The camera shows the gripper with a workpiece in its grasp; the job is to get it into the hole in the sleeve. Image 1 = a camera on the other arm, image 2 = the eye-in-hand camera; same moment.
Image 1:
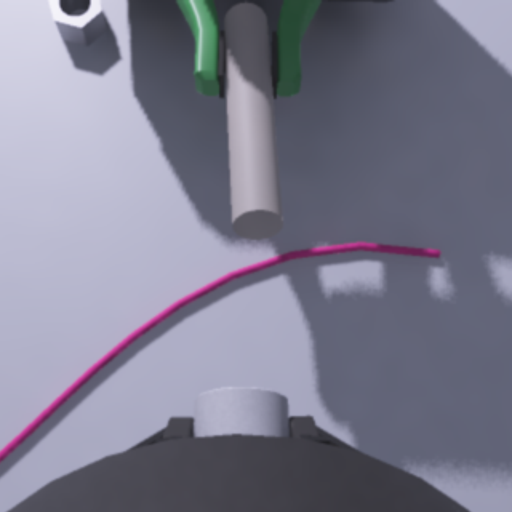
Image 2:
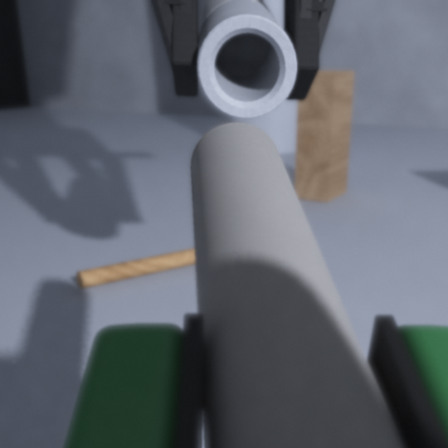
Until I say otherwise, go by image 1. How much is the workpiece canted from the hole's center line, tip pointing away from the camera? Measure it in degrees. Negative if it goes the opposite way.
0

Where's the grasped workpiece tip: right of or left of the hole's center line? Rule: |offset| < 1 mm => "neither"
right

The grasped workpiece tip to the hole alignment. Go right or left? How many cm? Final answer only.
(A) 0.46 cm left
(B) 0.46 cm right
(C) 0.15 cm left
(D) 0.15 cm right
A

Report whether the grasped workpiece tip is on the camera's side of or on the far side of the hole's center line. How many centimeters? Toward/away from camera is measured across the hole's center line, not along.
far side, 0.40 cm
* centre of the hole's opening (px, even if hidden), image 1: [241, 400]
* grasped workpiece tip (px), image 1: [257, 225]
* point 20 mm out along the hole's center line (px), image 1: [241, 322]
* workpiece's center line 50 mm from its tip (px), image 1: [249, 82]
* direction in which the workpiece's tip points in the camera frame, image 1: [0.05, 0.95, -0.31]
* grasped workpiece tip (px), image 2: [235, 167]
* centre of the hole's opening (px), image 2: [247, 69]
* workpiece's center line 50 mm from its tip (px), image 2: [285, 385]
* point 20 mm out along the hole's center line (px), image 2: [253, 92]
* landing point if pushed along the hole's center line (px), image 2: [225, 87]
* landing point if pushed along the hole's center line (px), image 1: [260, 404]

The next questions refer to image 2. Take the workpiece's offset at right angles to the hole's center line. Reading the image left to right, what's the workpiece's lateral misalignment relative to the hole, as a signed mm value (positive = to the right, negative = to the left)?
-4.9 mm

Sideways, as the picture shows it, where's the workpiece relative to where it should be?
Too far left

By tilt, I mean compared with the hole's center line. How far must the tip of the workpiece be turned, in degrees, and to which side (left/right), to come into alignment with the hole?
2 degrees, right

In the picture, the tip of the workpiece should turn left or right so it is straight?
right

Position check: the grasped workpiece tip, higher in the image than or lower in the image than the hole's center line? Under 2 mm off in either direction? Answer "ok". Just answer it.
lower
